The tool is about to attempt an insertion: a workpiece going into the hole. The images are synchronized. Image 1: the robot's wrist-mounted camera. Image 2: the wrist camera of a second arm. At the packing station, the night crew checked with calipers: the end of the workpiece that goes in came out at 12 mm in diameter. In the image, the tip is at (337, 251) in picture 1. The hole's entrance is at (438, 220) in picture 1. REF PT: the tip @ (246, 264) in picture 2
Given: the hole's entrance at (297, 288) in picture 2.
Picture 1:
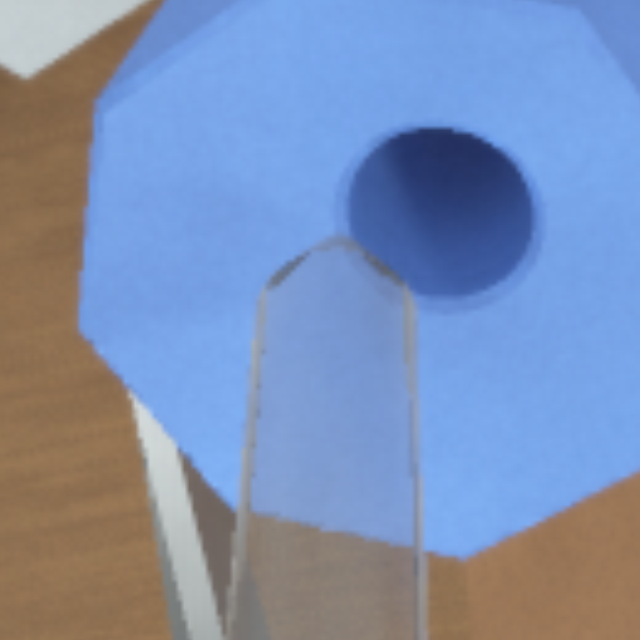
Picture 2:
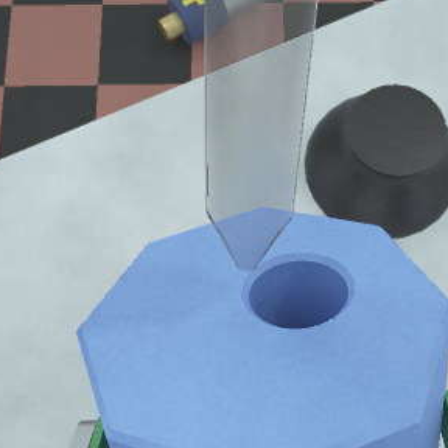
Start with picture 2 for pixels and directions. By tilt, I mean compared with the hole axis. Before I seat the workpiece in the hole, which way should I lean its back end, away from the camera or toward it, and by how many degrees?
Away from the camera, by 5 degrees.

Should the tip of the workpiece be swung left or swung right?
It should be swung right.

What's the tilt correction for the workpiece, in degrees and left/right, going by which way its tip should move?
9° right

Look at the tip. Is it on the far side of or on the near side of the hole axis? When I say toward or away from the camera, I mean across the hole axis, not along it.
Far side

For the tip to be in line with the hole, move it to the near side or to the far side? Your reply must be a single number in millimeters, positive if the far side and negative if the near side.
-1.4
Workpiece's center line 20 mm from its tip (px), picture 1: (333, 386)
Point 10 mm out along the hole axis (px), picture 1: (419, 278)
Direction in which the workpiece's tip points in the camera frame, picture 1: [0.06, -0.56, 0.83]
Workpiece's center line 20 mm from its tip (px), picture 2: (252, 150)
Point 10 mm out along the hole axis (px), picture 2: (293, 235)
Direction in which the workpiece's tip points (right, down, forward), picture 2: [-0.05, 0.70, 0.71]
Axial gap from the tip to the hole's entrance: 4.7 mm
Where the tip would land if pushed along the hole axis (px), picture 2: (249, 287)
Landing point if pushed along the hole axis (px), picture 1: (348, 224)

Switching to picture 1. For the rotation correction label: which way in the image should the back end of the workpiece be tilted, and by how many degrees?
Left, 10°
